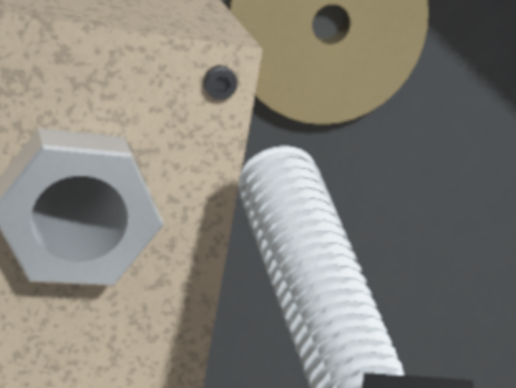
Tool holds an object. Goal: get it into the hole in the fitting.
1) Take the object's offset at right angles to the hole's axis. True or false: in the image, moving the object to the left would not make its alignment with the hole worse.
True

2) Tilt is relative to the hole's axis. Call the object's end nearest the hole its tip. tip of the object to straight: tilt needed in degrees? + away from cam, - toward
+17°

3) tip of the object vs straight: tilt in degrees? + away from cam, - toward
-17°

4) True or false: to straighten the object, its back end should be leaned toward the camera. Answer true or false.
true
